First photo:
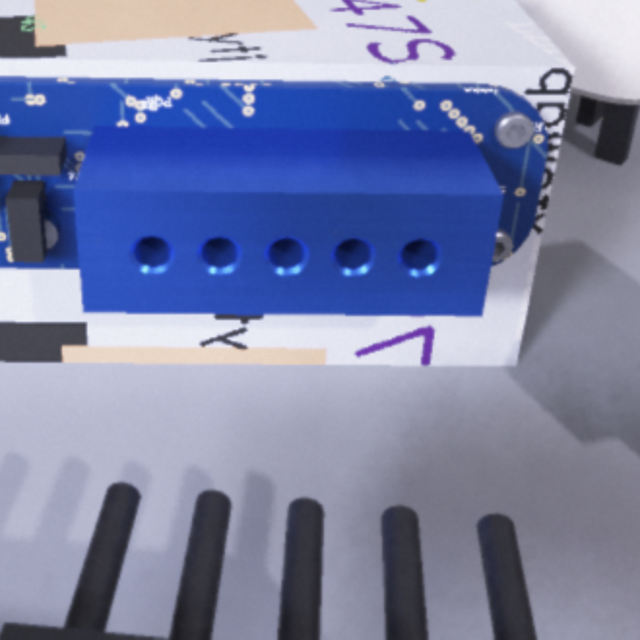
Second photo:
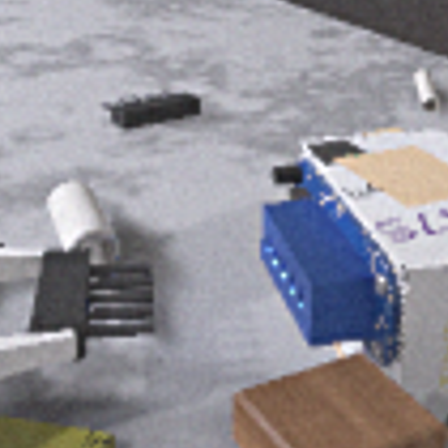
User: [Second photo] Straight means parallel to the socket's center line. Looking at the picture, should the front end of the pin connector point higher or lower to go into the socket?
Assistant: higher
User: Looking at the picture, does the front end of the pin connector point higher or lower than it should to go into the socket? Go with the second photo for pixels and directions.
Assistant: lower
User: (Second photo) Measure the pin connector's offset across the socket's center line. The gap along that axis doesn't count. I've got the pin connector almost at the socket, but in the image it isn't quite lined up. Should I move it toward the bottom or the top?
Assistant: top
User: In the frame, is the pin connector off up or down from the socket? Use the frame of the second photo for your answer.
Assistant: down
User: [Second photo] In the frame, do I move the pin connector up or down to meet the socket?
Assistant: up
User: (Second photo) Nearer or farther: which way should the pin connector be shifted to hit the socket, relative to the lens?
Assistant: Nearer
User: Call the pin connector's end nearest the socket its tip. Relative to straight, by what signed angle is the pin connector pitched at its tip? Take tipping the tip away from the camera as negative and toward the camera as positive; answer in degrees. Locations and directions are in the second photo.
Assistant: +5°
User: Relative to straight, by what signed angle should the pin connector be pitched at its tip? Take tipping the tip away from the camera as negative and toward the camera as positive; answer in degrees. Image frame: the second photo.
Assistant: -5°
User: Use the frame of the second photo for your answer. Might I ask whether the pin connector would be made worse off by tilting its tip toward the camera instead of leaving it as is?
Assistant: Yes
